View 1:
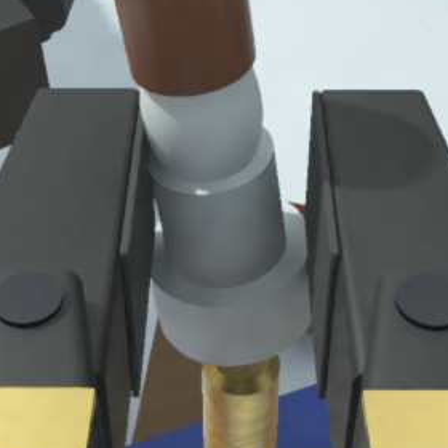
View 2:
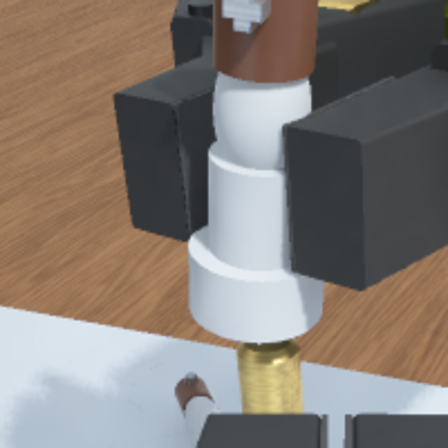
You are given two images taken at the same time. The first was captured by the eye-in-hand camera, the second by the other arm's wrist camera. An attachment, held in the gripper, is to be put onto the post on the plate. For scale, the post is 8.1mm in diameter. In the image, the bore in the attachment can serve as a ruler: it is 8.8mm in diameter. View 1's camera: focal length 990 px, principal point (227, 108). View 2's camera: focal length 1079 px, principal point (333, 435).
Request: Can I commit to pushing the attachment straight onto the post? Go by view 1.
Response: No. Swing the attachment's upper end 7.8° right, pivoting on its leading end. Move the attachment 2 mm closer to the camera. Then push it straight on.
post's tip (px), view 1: (241, 357)
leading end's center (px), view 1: (237, 304)
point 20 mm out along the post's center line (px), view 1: (243, 213)
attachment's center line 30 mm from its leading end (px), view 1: (193, 59)
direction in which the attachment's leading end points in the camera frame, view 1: [0.13, 0.80, 0.58]
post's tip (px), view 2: (267, 341)
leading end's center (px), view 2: (256, 307)
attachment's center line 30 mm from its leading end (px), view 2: (263, 64)
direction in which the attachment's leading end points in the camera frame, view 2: [-0.07, 0.78, 0.62]
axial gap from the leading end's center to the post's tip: 6 mm
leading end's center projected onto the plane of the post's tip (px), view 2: (259, 348)
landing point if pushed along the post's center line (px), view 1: (237, 341)
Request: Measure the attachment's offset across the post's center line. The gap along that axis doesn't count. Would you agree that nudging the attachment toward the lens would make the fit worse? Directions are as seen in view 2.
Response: Yes
